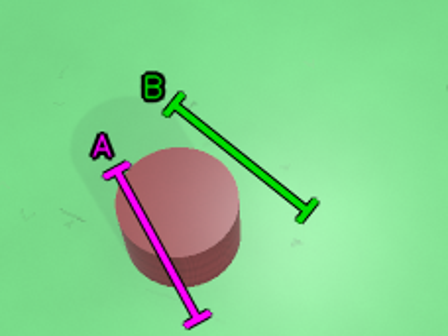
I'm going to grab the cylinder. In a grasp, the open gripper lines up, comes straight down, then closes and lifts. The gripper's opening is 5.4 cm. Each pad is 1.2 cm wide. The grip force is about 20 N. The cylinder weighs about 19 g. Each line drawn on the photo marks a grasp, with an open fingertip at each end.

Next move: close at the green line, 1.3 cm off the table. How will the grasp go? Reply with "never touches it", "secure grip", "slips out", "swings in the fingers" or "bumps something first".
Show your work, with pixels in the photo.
Open fingertips: [173, 104] and [307, 210]
Way in: clear.
Between the pads: nothing. They close 0.2 cm to the side of it.
Answer: never touches it
